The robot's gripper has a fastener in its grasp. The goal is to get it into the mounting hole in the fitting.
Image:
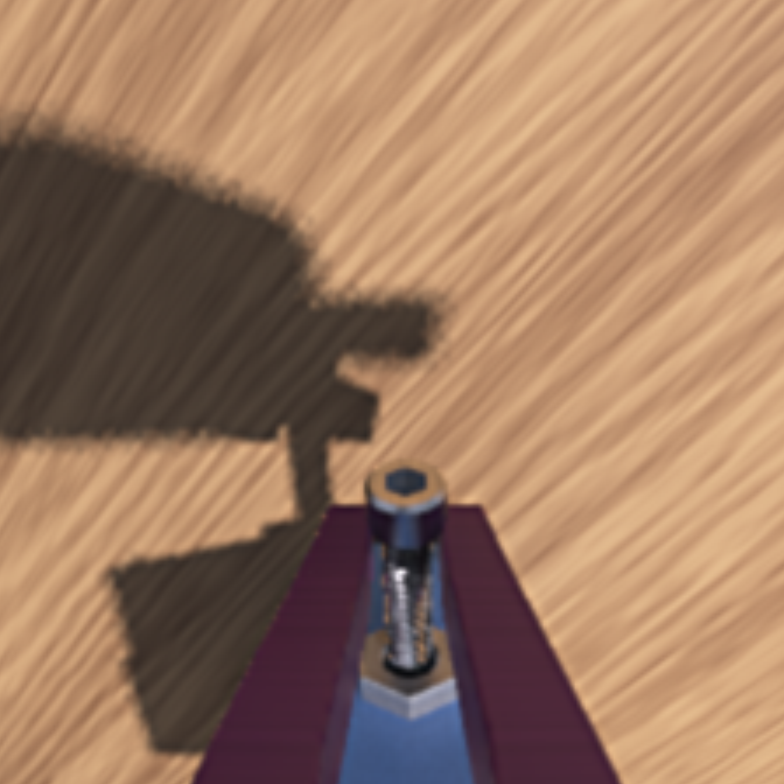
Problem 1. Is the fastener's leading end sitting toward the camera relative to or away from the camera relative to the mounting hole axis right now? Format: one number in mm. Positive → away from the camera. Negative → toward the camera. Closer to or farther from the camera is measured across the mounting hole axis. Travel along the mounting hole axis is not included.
1

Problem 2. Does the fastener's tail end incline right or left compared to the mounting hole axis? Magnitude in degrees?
1° left

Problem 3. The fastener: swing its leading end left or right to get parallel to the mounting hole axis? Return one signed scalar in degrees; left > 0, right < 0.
1
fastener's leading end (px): x=409, y=651
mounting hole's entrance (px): x=410, y=656
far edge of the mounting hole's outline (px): x=409, y=637
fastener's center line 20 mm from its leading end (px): x=407, y=569
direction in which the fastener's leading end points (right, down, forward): [0.02, 0.73, 0.68]
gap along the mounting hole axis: 0 mm
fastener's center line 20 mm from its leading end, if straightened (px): x=409, y=567
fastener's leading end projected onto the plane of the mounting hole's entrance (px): x=409, y=652
